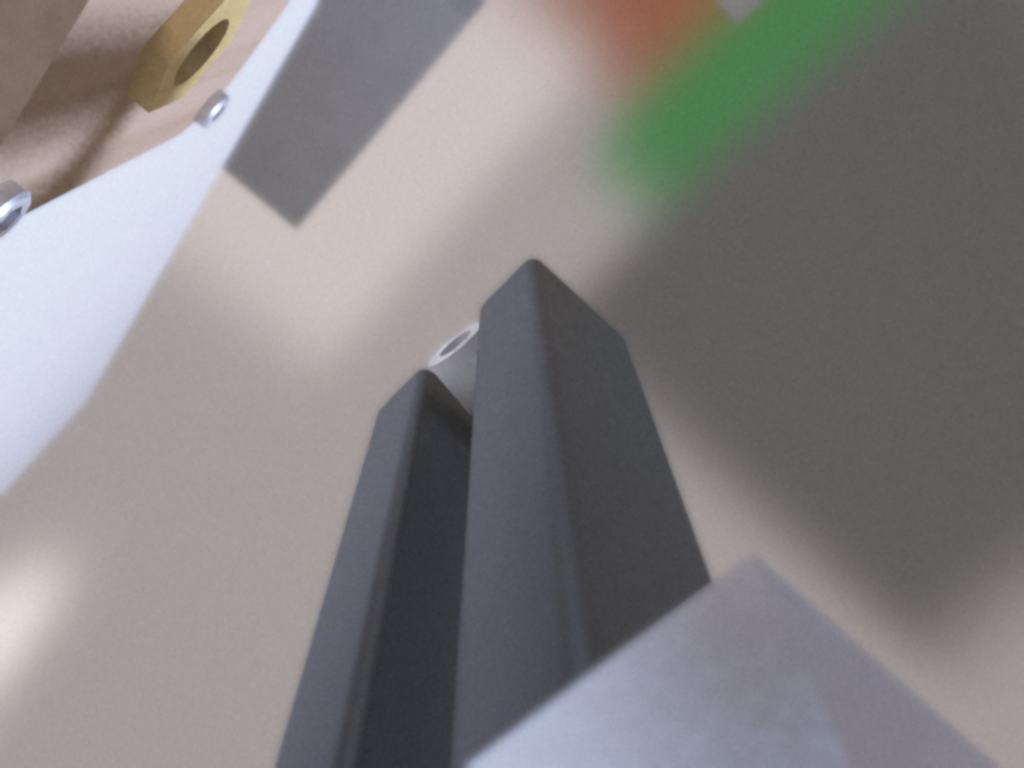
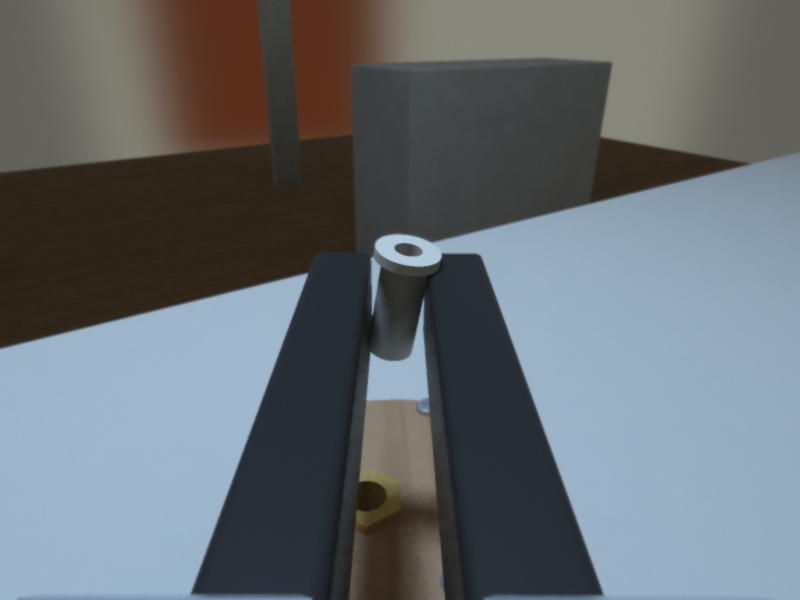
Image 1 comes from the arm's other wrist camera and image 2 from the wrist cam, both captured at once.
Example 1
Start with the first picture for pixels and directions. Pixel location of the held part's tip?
(454, 343)

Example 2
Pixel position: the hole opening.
(201, 52)

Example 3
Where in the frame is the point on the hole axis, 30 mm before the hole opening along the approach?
(400, 227)

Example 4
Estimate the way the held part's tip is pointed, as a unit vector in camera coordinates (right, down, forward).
[-0.61, -0.75, -0.26]

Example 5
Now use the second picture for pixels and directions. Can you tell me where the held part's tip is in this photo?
(390, 347)

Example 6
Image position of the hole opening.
(366, 495)

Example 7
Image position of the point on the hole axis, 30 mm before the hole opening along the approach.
(363, 394)

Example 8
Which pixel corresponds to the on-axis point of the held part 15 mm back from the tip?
(402, 283)

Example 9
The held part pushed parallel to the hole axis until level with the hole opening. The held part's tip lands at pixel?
(390, 509)

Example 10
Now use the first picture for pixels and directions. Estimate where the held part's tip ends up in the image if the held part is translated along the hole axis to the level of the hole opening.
(160, 95)

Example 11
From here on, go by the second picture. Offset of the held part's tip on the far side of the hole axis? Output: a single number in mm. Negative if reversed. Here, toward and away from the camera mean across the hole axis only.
-4.4

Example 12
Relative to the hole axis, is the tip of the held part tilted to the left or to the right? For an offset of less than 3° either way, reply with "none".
left

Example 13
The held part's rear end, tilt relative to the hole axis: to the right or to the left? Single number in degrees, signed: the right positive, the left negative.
+8.5

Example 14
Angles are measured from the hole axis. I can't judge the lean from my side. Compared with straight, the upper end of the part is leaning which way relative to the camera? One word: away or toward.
toward
